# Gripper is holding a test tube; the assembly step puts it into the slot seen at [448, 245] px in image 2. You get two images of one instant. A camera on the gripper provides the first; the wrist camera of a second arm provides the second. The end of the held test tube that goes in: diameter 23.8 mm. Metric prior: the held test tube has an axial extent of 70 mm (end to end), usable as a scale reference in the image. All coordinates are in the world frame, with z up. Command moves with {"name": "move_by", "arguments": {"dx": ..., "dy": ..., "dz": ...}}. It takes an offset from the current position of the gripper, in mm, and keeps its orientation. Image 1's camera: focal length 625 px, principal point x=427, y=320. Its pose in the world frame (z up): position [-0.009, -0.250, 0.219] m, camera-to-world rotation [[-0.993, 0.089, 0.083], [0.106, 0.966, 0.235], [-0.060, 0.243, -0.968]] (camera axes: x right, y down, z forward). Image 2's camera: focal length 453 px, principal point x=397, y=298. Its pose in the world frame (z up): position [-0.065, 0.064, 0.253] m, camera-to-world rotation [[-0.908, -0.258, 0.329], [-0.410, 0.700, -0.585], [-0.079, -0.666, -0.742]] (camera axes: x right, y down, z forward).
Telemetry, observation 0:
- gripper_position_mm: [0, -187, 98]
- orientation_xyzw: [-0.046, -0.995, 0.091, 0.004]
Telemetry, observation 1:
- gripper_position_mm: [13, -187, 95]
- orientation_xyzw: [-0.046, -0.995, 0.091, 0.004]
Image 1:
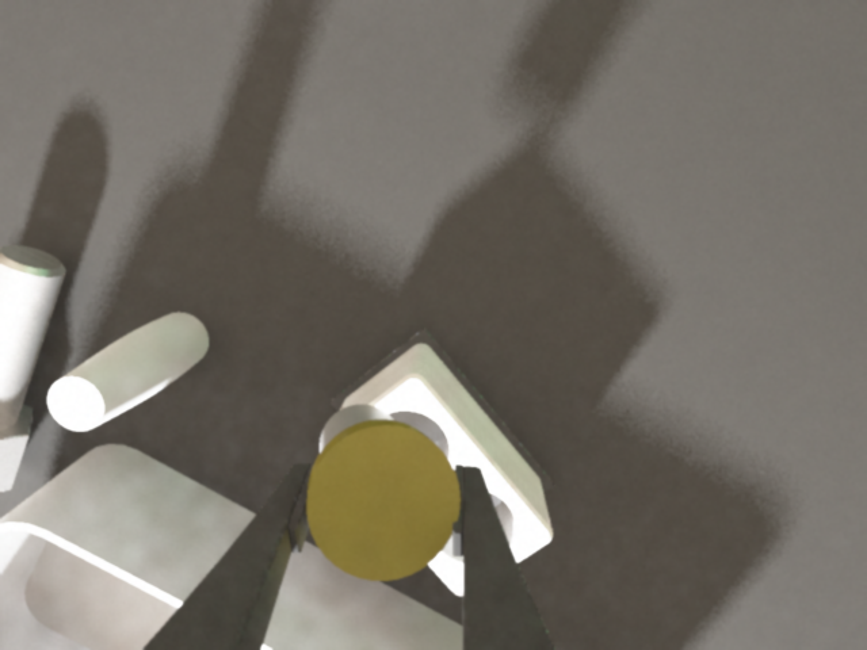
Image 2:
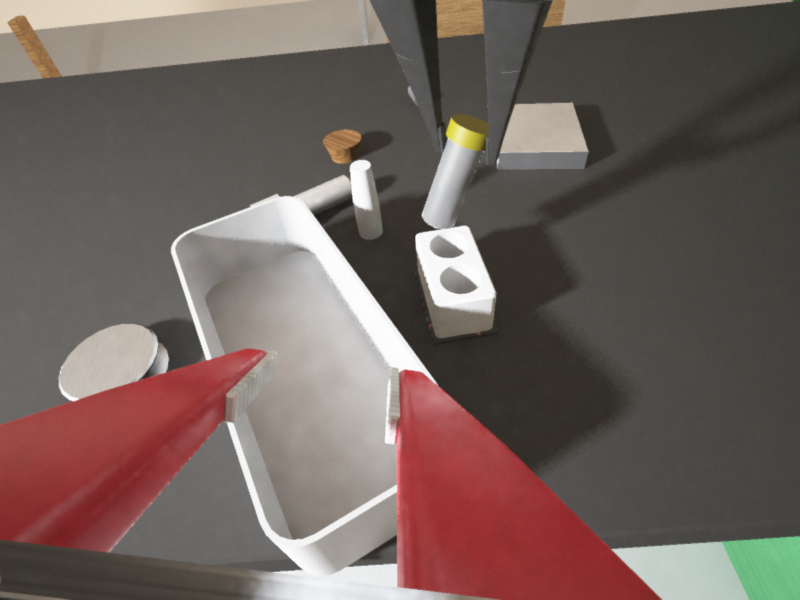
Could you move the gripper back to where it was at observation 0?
{"name": "move_by", "arguments": {"dx": -13, "dy": 0, "dz": 3}}
